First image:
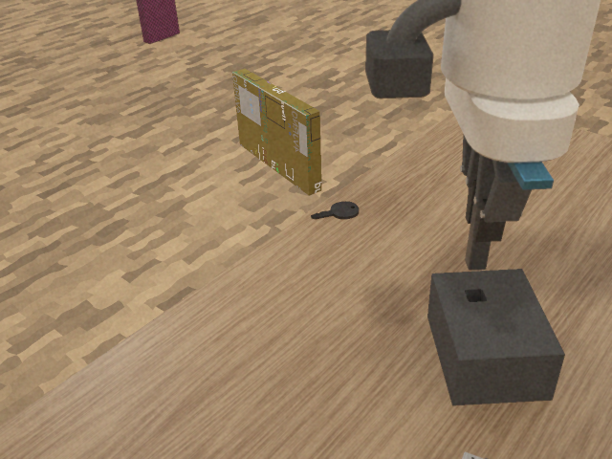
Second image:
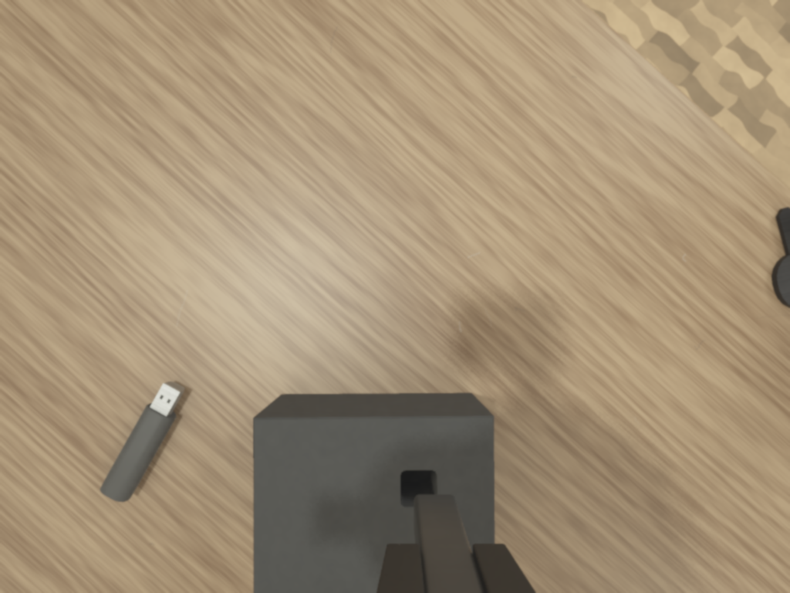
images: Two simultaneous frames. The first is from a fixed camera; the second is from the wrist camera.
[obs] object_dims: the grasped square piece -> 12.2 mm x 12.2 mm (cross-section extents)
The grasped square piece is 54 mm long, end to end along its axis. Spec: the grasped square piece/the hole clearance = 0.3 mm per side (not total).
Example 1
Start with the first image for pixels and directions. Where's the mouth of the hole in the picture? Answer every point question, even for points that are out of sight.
(475, 295)

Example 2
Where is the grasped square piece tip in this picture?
(475, 265)

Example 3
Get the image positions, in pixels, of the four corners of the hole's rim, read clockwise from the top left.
(464, 289), (482, 288), (487, 301), (468, 302)

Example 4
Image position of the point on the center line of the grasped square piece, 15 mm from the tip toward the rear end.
(478, 247)

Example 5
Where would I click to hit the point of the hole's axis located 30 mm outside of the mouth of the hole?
(480, 261)

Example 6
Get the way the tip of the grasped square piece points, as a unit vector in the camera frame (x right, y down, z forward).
[0.02, 0.81, 0.59]

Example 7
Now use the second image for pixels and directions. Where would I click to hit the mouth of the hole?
(418, 488)

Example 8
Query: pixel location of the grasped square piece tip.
(434, 513)

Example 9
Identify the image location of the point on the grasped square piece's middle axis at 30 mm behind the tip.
(446, 574)

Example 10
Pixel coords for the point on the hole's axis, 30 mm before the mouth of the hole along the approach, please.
(425, 531)

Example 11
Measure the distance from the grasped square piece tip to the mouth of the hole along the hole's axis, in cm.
2.5 cm

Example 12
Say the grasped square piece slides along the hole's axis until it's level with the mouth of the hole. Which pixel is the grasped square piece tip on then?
(427, 481)

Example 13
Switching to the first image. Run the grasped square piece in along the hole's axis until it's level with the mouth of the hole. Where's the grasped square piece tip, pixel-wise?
(471, 292)

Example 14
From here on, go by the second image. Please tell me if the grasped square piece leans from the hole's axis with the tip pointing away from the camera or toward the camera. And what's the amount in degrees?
0°

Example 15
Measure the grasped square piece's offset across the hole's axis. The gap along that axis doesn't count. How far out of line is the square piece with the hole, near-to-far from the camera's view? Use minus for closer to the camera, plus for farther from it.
-2 mm

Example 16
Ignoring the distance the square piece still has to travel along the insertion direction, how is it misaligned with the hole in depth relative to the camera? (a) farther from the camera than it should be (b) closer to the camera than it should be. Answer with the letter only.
b

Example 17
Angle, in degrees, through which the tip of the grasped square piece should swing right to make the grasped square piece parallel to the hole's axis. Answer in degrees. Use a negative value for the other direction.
-1

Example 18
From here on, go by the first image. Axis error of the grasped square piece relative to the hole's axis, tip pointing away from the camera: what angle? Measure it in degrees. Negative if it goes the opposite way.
1
